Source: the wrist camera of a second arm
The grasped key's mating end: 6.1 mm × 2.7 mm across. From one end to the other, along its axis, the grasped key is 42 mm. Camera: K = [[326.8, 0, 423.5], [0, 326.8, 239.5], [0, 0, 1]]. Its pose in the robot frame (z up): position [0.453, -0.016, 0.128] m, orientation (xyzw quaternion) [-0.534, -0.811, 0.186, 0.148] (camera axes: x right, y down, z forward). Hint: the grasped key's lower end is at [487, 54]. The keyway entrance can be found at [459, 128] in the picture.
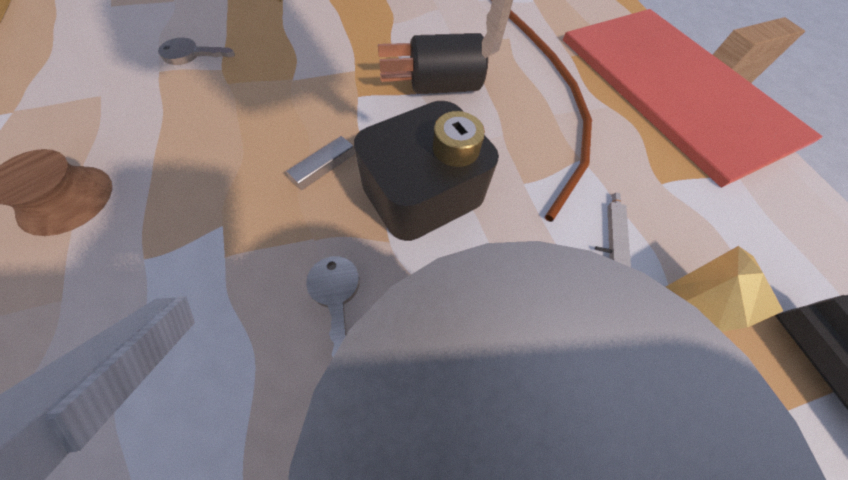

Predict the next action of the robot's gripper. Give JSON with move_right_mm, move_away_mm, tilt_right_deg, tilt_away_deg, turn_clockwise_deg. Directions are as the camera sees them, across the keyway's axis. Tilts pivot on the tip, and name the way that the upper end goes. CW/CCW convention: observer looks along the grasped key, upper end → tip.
{"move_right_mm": -4.2, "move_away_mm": -2.8, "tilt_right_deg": -1, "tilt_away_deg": 5, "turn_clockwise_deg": -3}

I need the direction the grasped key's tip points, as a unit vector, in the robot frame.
[-0.08, -0.04, -1.00]

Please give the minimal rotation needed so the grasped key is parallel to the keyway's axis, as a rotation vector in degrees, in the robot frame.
[2, -5, 0]

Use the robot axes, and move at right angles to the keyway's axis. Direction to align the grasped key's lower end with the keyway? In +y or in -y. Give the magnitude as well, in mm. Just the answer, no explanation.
4 mm -y
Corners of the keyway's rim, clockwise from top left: [451, 124], [458, 121], [468, 132], [461, 135]
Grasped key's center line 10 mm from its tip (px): [495, 22]
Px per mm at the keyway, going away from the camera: 1.9
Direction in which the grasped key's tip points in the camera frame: [-0.04, 0.38, 0.93]
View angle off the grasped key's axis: 53°
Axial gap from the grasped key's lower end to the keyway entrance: 28 mm
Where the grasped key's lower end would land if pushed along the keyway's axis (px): [471, 125]
